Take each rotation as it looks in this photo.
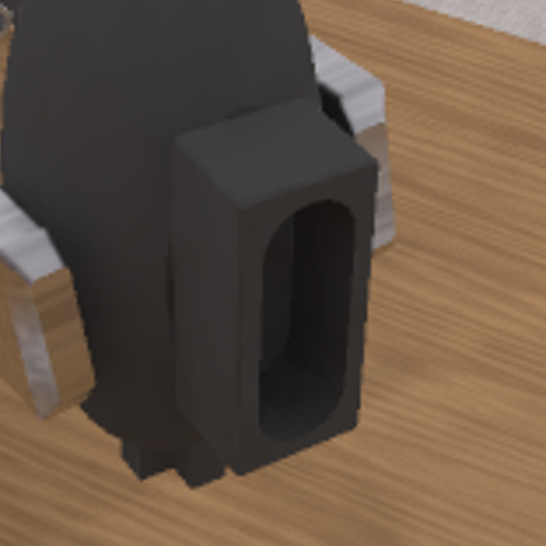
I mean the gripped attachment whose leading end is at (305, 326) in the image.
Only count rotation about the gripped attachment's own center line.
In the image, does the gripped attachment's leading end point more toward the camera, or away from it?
Toward
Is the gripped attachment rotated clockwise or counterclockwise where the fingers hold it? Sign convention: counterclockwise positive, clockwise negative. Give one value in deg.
-6
